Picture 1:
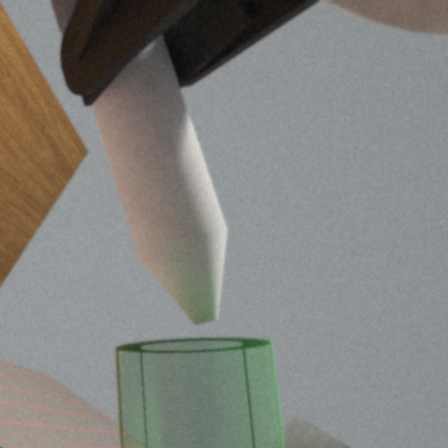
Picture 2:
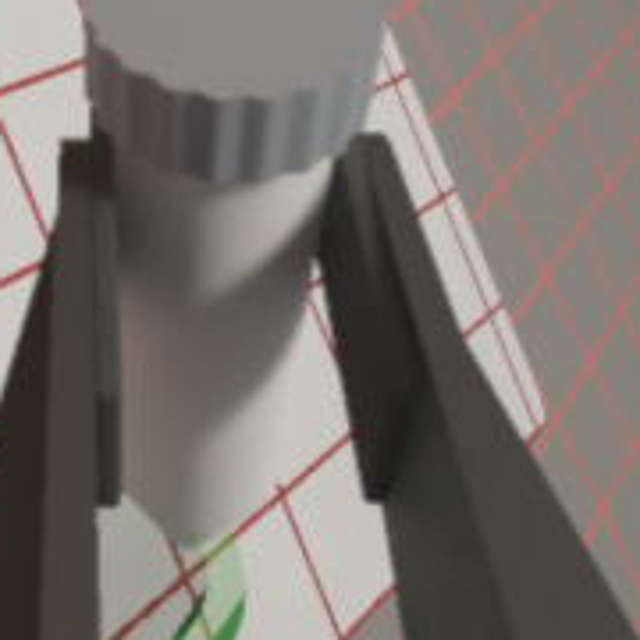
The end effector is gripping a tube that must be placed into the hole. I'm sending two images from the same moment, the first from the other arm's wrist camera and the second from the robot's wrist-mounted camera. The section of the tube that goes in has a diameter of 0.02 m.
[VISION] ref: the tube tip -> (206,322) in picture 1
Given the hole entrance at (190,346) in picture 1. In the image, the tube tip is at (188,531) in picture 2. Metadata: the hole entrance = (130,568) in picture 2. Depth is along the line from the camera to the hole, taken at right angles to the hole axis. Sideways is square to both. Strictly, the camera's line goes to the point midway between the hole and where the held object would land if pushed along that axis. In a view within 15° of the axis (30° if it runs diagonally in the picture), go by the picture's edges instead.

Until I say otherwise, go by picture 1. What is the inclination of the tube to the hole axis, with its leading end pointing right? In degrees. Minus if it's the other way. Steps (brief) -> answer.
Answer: Leading end at (206,322)
50 mm back along its center line: (140,113)
If it were straight, that would be at (187,112)
The difference has a component of 46.0 px left
At about 4.43 px/mm, that's 46.0 / 4.43 = 10.4 mm
Its tail end leans asin(10.4 / 50) = 12° that way, so its leading end points right
Final answer: 12
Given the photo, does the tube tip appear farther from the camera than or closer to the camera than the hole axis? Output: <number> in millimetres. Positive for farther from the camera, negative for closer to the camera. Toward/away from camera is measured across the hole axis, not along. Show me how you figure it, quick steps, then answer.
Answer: Picture 1: leading end at (206,322), hole at (190,346)
Picture 2: leading end at (188,531), hole at (130,568)
Let g be the gap along the axis, d the offset away from picture 1's camera, and s the offset to the right in picture 1
s ≈ 3.5 mm
In picture 1 it looks 5.0 mm out along the axis: 1.0 g - 0.09 d = 5.0
In picture 2 it looks 7.6 mm out along the axis: 0.5 g + 0.86 d - 0.1 s = 7.6
Solving: g = 5.5 mm, d = 6.0 mm
Final answer: 6.0
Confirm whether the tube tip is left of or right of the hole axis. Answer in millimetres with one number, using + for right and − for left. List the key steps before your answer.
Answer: Leading end at (206,322), hole at (190,346)
Gap along the axis ≈ 5.6 mm
Pushed straight in, it lands at (208,348)
Its miss has a component of 17.5 px right
Scale that way ≈ 4.97 px/mm
Offset = 17.5 / 4.97 = 3.5 mm
Final answer: 3.5
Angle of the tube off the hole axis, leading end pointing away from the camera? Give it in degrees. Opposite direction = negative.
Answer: 7
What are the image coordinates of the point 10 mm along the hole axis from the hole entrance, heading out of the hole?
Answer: (186,298)
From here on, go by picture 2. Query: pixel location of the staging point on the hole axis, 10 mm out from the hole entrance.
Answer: (150,530)
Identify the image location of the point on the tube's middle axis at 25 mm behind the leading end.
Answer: (197,419)
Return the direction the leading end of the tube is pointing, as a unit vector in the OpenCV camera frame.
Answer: [0.02, 0.73, 0.68]
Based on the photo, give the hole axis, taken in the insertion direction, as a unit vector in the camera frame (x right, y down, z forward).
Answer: [-0.21, 0.70, 0.68]
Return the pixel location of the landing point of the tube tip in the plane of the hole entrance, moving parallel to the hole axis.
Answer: (176,551)
